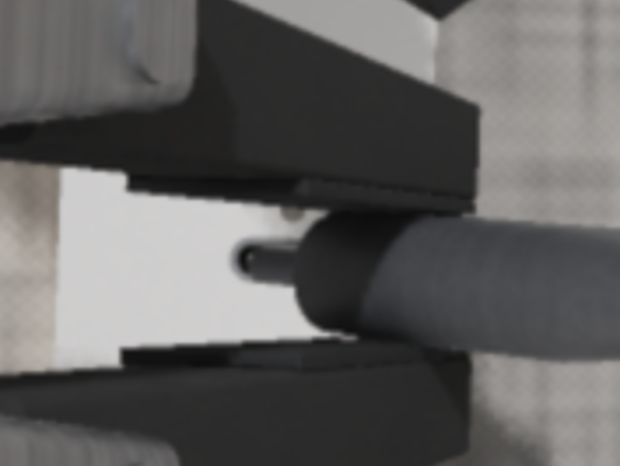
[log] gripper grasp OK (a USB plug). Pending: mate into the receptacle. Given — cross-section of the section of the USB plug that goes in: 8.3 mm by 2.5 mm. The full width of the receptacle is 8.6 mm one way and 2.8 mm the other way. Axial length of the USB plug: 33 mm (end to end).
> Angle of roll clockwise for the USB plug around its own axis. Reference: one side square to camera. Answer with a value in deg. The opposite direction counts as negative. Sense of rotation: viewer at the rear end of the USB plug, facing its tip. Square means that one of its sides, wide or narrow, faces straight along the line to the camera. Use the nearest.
-5
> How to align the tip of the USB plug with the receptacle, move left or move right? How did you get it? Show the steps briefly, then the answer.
Tip at (298, 264), receptacle at (290, 260)
Gap along the axis ≈ 36.5 mm
Pushed straight in, it lands at (265, 257)
Its miss has a component of 25.2 px left
Scale that way ≈ 12.58 px/mm
Offset = 25.2 / 12.58 = 2.0 mm
Answer: right
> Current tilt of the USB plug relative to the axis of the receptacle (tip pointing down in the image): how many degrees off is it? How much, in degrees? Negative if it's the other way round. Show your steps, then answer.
Tip at (298, 264)
20 mm back along its center line: (519, 286)
If it were straight, that would be at (325, 270)
The difference has a component of 19.3 px down in the image
At about 17.17 px/mm, that's 19.3 / 17.17 = 1.1 mm
Its rear end leans asin(1.1 / 20) = 3° that way, so its tip points up in the image
Answer: -3
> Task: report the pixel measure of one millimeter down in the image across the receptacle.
11.8
